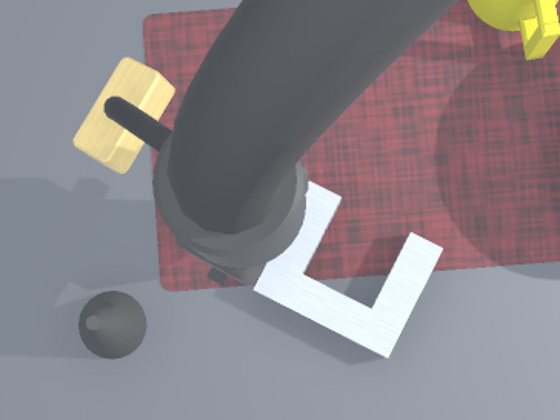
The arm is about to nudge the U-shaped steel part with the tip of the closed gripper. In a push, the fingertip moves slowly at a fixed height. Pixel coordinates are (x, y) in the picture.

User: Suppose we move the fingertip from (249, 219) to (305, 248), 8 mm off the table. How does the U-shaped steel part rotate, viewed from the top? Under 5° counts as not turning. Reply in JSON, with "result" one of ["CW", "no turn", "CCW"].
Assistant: {"result": "no turn"}
